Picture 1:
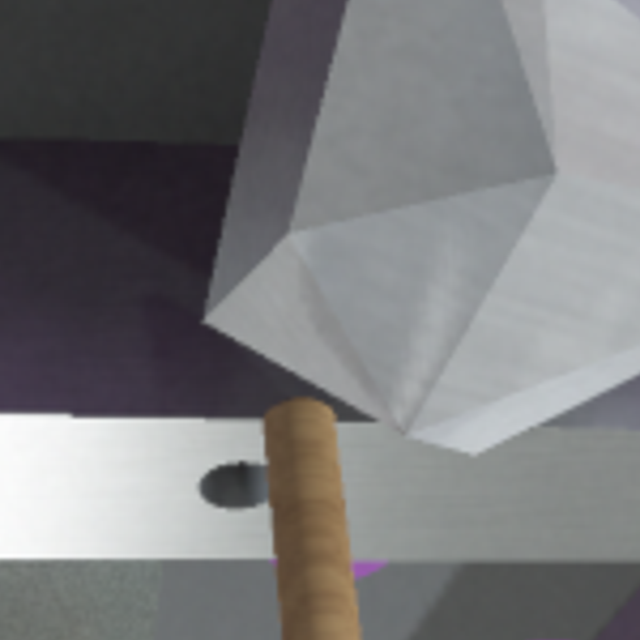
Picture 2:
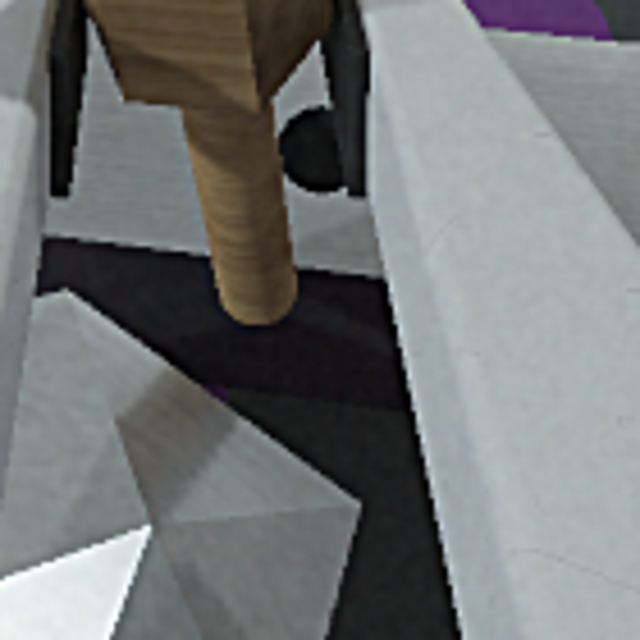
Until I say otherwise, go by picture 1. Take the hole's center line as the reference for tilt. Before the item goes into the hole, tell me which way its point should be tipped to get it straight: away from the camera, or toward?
Away

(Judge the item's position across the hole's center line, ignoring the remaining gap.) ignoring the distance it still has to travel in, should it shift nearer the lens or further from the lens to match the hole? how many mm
further from the lens, 12.6 mm

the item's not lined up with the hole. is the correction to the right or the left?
to the left

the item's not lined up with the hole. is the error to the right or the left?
to the right
